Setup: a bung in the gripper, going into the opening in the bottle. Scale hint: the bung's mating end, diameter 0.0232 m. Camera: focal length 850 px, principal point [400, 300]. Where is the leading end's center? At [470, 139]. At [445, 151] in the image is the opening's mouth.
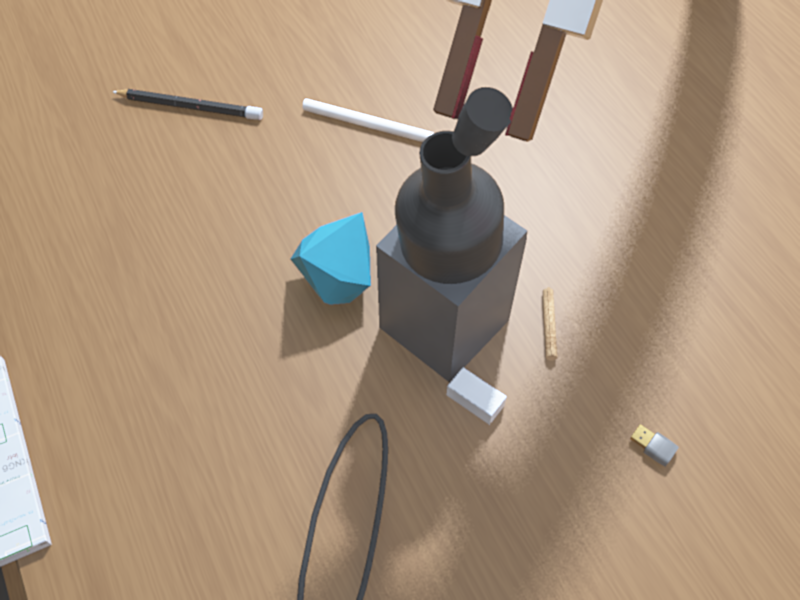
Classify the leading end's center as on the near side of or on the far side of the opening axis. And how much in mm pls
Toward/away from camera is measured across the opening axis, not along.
Far side, 0.7 mm

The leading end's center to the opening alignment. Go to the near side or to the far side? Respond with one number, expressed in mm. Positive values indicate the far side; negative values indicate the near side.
-0.7

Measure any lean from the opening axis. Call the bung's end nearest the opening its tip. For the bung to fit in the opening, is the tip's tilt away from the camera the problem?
Yes

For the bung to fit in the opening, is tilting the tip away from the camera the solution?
No

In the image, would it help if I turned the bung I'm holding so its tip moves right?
Yes

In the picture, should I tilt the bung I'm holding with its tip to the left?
No

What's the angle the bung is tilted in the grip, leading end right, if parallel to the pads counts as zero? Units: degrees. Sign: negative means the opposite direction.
-21.2

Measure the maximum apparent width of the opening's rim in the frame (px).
45 px

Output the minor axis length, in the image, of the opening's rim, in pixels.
37 px

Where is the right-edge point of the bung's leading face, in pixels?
[487, 141]

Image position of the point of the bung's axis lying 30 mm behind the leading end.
[488, 111]

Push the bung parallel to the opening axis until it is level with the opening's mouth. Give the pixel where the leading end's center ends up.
[470, 148]
